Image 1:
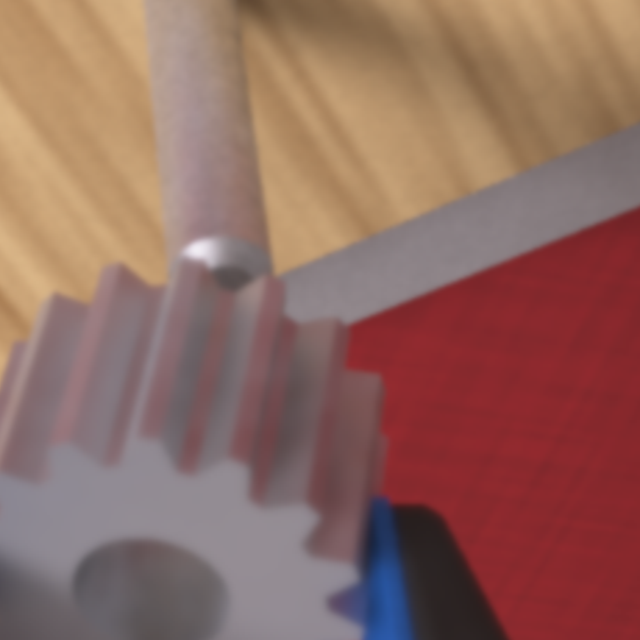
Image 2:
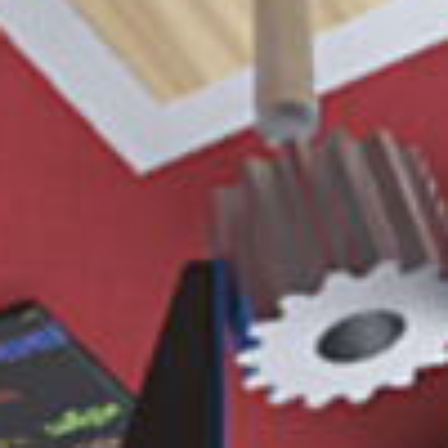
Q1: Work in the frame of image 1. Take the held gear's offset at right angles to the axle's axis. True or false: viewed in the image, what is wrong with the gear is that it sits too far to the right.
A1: False
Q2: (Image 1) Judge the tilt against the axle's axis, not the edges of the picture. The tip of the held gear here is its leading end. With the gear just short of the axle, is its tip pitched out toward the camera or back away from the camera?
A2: Back away from the camera
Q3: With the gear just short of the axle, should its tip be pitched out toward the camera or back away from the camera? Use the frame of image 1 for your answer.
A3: Out toward the camera
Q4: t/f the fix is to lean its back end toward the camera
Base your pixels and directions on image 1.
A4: false
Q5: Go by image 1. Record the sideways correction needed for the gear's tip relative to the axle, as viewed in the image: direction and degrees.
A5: Left, 12°
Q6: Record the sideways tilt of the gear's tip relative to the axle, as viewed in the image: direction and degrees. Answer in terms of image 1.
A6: Right, 12°
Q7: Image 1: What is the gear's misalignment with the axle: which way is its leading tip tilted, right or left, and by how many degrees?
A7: Right, 12 degrees
